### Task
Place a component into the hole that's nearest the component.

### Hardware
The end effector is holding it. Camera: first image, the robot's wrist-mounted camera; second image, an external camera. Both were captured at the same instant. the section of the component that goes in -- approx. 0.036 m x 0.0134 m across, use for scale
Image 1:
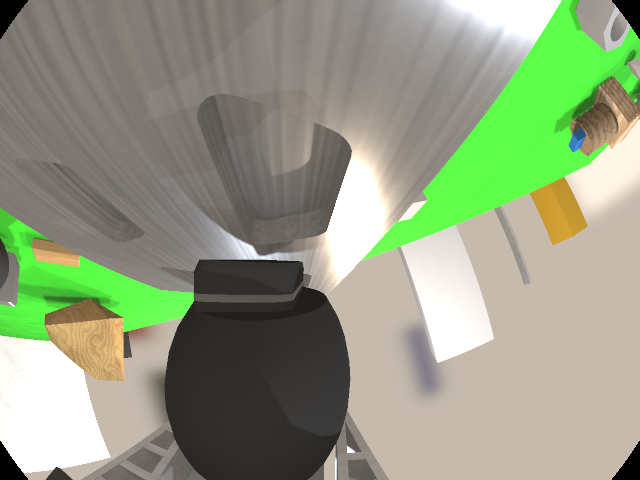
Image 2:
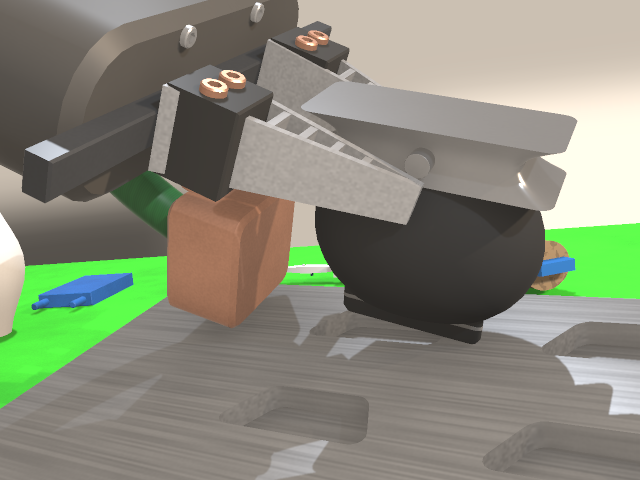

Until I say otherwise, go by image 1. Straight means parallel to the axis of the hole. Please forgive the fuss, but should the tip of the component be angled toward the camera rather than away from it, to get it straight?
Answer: No

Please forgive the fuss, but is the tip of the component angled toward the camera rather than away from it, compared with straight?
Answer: Yes

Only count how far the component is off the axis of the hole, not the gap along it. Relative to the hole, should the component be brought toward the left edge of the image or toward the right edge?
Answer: It should be brought toward the right edge.

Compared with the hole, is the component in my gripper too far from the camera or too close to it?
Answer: It's too far from the camera.
